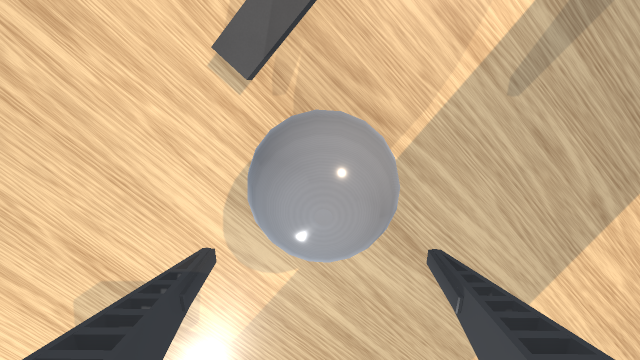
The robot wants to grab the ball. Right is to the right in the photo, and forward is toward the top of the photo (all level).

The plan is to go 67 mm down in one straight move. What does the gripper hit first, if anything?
The table
